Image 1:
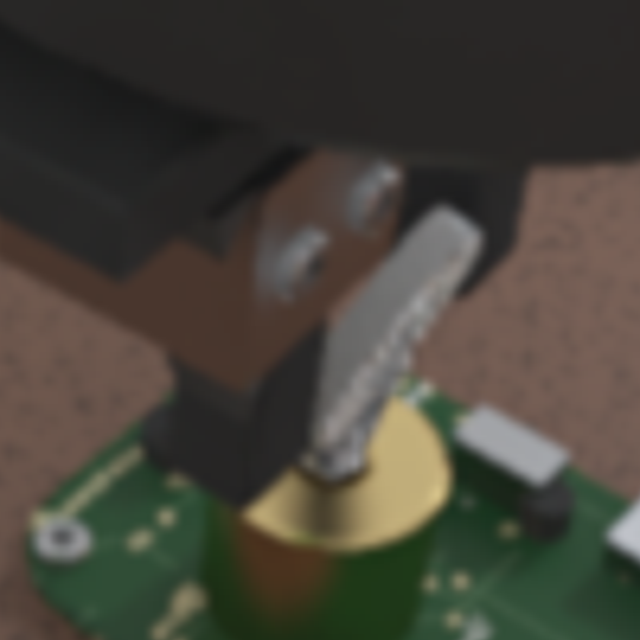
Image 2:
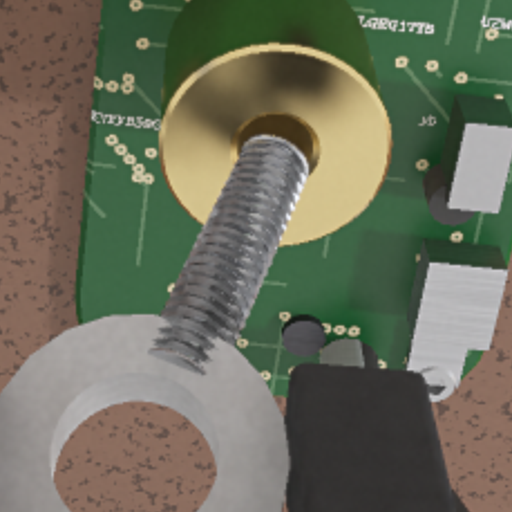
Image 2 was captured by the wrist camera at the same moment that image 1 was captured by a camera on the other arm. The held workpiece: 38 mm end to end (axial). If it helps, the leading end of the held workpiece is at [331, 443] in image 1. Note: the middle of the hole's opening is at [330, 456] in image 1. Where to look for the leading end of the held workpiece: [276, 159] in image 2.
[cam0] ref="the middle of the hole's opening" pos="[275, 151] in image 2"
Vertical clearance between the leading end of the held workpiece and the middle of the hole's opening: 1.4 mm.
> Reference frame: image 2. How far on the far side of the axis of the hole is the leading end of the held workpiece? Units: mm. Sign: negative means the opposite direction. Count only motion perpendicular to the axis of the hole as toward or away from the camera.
0
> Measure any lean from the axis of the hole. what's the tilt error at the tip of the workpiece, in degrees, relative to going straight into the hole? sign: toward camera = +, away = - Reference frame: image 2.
+14°
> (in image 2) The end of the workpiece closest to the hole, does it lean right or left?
It leans right.
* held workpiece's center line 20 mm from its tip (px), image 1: [366, 365]
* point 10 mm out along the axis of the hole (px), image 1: [343, 370]
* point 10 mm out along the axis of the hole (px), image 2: [281, 223]
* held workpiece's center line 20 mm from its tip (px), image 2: [183, 360]
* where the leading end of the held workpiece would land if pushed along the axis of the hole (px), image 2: [275, 150]
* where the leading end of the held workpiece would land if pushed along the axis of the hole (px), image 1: [329, 455]
